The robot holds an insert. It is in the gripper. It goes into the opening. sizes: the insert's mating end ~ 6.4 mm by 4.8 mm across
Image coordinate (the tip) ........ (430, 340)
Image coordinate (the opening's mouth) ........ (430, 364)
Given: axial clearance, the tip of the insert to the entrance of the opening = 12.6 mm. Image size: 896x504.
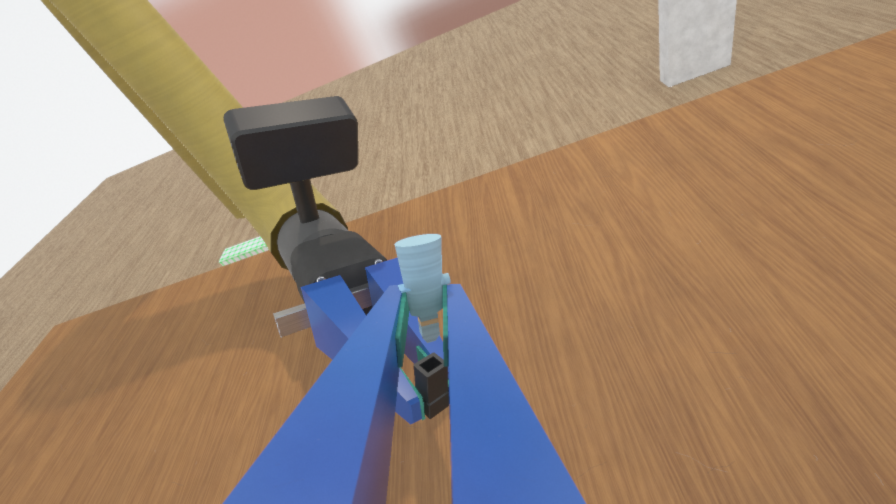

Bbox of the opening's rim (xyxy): [418, 355, 442, 372]

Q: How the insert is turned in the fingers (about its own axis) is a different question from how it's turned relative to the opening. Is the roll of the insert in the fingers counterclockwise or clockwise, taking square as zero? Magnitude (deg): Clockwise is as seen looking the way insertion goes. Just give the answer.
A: 18 degrees counterclockwise
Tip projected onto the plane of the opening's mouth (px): (432, 365)

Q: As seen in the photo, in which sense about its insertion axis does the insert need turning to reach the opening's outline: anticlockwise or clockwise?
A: anticlockwise

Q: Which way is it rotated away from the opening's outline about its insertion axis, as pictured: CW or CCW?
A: CW

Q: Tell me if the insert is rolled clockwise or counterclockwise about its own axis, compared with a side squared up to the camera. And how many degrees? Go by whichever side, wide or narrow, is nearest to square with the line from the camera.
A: 12 degrees counterclockwise

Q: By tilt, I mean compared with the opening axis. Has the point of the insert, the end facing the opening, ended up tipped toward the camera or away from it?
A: Toward the camera

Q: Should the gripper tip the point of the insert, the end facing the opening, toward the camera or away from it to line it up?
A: Away from it
